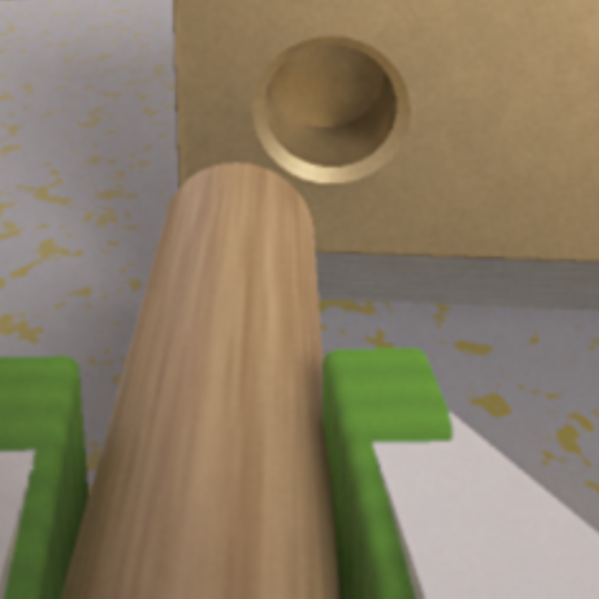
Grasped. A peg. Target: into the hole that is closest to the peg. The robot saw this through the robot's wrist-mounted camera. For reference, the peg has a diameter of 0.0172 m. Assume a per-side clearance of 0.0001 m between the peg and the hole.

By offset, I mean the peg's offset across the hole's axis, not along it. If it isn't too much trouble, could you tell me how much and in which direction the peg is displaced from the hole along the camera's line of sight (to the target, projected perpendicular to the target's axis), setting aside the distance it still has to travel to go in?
8 mm away from the camera
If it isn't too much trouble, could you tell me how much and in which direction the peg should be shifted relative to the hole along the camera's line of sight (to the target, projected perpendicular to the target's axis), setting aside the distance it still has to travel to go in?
8 mm toward the camera
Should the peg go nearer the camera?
Yes
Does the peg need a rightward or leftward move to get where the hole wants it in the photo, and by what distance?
Rightward, 12 mm
